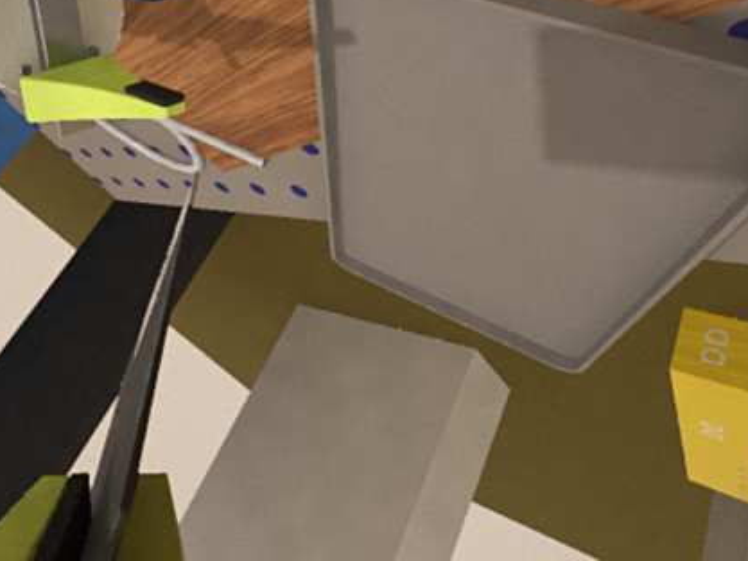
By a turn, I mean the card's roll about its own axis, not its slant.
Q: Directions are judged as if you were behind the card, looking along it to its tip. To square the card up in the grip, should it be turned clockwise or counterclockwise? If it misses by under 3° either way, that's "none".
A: counterclockwise

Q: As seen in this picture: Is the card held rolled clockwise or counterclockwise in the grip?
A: clockwise

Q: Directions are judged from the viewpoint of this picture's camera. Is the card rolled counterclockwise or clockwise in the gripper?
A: clockwise

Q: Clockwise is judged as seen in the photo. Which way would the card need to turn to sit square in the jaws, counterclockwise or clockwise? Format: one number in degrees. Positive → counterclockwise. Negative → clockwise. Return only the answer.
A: 21
